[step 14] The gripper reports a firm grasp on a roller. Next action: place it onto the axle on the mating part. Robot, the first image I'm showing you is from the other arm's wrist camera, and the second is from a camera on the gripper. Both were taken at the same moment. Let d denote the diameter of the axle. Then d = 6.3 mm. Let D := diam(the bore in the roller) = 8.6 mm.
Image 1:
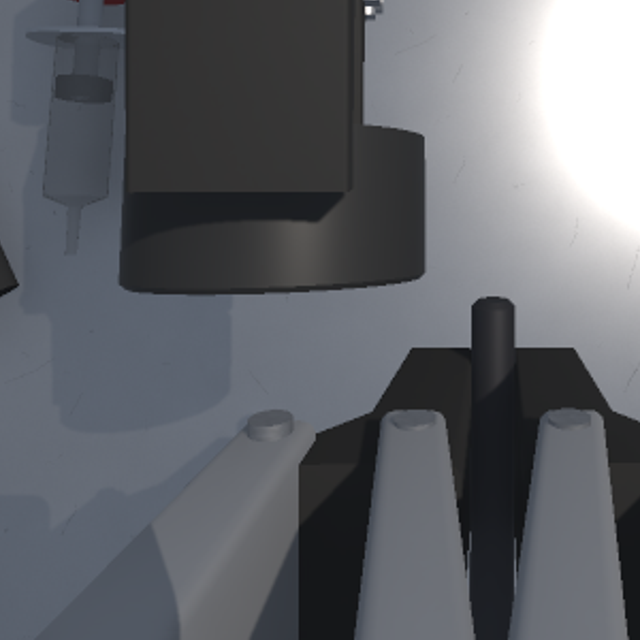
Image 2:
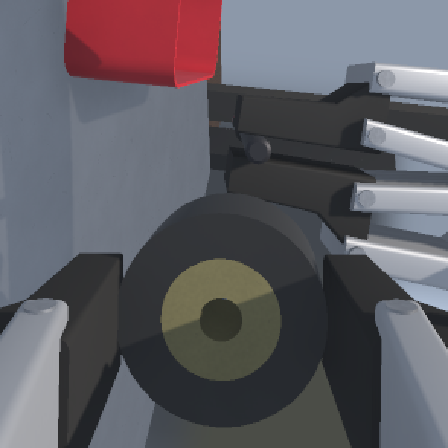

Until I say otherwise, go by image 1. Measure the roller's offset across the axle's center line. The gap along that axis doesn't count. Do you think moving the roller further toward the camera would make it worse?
No
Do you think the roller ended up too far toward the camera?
No
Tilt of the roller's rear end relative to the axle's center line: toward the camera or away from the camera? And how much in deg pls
away, 5.0°
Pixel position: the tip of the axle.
(493, 299)
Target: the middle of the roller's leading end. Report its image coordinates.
(280, 281)
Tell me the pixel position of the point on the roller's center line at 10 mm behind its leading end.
(282, 212)
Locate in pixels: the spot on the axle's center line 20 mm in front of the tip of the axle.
(494, 161)
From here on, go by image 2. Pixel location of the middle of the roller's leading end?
(229, 281)
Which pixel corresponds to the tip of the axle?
(258, 151)
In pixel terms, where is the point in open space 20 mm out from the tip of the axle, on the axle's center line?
(264, 162)
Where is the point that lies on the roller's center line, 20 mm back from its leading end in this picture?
(221, 317)
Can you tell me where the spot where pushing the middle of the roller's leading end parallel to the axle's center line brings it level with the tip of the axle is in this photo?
(229, 278)
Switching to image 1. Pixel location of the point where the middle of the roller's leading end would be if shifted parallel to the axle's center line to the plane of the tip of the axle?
(280, 297)
